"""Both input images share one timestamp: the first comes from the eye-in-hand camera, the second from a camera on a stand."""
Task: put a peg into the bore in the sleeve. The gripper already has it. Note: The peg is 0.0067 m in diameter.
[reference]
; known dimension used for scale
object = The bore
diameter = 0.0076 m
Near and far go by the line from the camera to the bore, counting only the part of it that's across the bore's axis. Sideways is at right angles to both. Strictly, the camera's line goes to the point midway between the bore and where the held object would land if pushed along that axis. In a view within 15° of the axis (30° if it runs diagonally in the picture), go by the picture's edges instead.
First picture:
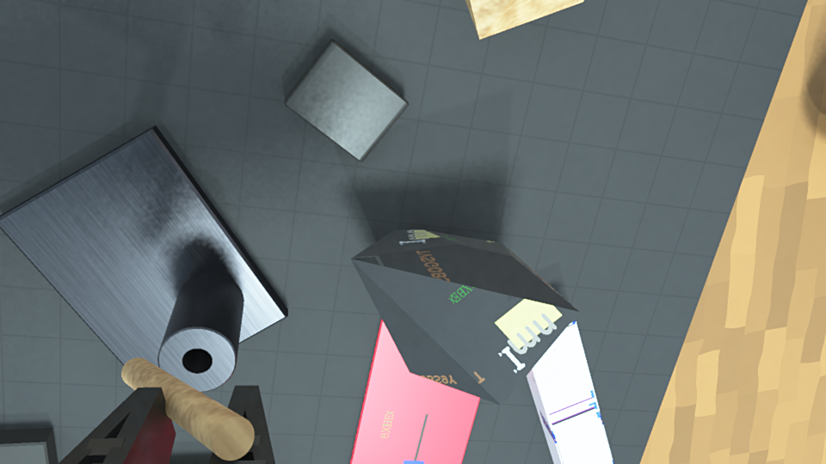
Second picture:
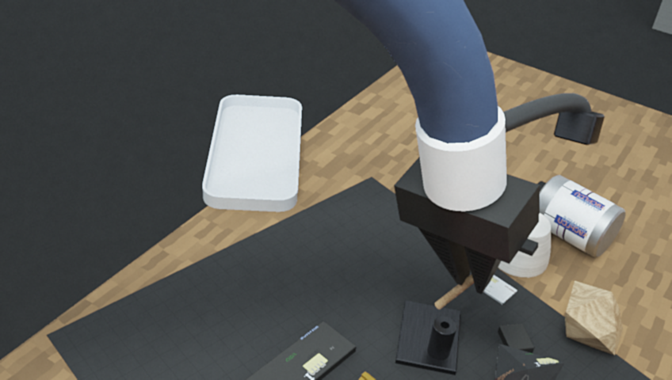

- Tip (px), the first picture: (136, 371)
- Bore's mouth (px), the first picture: (197, 361)
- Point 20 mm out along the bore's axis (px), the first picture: (186, 408)
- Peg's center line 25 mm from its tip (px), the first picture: (165, 391)
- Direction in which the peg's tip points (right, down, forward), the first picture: [-0.58, 0.02, 0.82]
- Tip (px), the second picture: (437, 305)
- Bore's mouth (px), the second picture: (445, 325)
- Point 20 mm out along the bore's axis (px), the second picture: (449, 308)
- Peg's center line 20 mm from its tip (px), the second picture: (454, 292)
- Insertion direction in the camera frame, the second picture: [-0.07, 0.78, 0.62]
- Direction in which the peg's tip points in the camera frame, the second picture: [-0.60, 0.61, 0.52]
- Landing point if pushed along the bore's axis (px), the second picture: (435, 314)
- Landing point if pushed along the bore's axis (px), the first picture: (145, 348)
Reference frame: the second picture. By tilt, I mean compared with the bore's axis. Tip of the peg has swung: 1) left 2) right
1
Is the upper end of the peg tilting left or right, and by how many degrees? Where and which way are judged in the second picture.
Right, 32 degrees
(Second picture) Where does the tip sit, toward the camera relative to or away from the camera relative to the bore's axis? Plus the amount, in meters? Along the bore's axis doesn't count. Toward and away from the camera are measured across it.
Away, 0.0091 m
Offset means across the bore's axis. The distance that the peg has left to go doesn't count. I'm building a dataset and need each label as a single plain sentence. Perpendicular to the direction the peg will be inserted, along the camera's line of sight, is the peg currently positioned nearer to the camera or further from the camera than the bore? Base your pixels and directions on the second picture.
It is positioned further from the camera.
